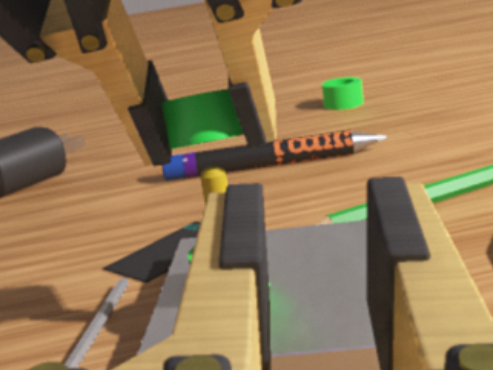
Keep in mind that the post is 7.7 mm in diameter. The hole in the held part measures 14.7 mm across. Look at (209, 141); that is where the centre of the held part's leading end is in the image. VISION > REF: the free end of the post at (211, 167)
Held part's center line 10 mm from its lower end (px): (202, 108)

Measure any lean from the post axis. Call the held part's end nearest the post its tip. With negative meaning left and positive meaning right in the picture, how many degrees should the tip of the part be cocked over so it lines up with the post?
-2°

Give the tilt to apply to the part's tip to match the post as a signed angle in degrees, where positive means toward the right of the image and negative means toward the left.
-2°

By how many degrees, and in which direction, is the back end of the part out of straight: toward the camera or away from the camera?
16°, away from the camera
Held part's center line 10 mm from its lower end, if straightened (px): (204, 109)
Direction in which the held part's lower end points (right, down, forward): [0.19, 0.98, 0.07]
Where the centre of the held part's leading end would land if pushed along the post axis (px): (213, 164)

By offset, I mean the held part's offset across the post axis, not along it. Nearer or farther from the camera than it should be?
farther

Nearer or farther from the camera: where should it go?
nearer
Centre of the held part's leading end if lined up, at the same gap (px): (207, 144)
